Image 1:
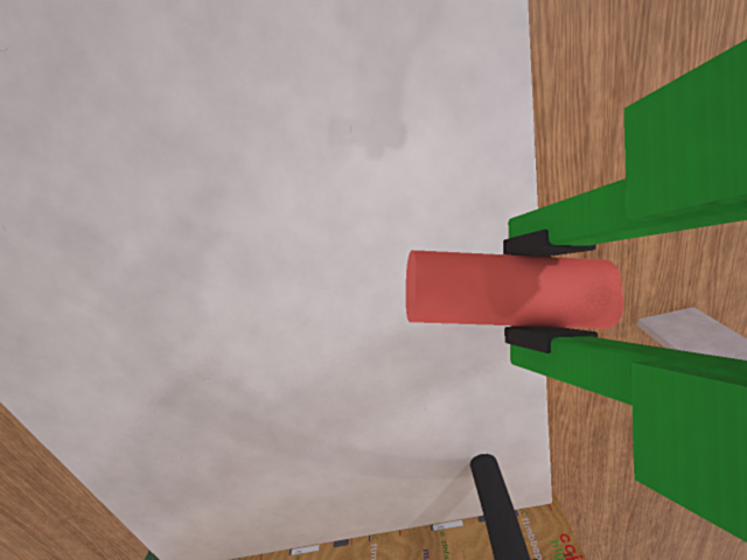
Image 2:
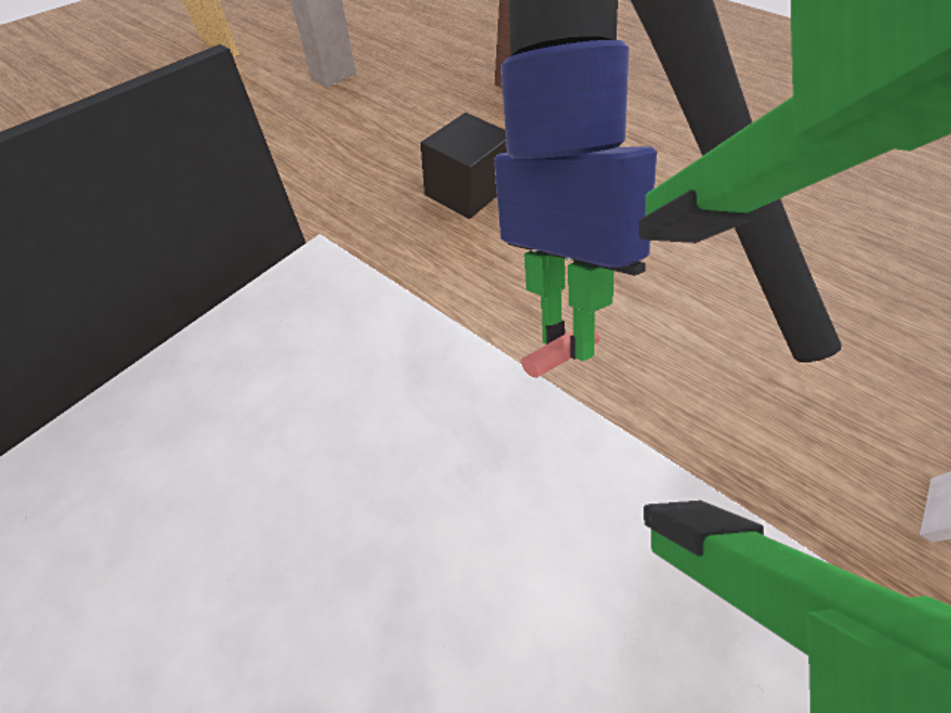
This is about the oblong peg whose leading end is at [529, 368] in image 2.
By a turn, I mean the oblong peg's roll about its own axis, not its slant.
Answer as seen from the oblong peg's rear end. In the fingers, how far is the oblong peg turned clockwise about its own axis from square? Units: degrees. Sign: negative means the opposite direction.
8
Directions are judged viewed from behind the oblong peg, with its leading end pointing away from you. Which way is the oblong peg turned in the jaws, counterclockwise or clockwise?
clockwise
